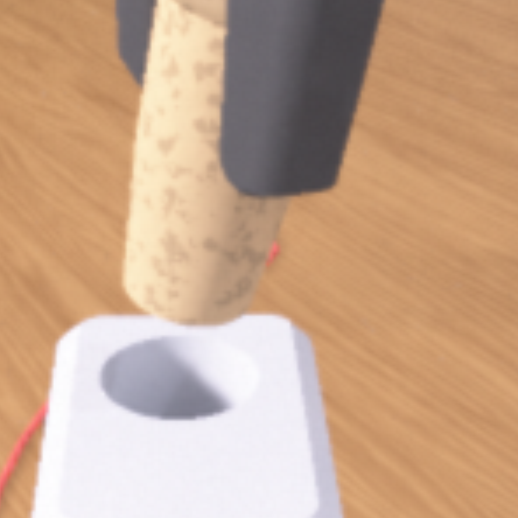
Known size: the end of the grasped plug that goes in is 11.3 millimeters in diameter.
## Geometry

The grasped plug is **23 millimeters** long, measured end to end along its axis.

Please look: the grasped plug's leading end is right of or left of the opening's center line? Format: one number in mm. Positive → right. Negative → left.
0.7

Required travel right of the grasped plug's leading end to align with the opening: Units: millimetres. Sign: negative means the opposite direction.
-0.7

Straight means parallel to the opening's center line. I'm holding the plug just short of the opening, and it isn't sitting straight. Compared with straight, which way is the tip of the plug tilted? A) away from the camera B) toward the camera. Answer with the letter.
A

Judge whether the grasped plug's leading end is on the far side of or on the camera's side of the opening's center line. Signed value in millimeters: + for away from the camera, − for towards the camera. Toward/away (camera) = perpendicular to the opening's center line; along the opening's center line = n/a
-2.8

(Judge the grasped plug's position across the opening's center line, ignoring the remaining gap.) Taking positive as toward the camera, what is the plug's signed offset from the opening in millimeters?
+2.8 mm

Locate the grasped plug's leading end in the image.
(187, 287)

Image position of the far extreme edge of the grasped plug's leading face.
(188, 250)

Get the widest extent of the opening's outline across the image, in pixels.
159 px

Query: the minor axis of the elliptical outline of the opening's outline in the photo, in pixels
84 px

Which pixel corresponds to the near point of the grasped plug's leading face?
(186, 326)

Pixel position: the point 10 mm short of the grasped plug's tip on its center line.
(215, 168)

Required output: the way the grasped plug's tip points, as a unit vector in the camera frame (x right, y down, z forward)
[-0.17, 0.88, 0.43]

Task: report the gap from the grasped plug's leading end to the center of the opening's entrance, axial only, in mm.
9.2 mm

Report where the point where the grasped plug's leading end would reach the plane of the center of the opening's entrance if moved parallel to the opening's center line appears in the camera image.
(188, 395)
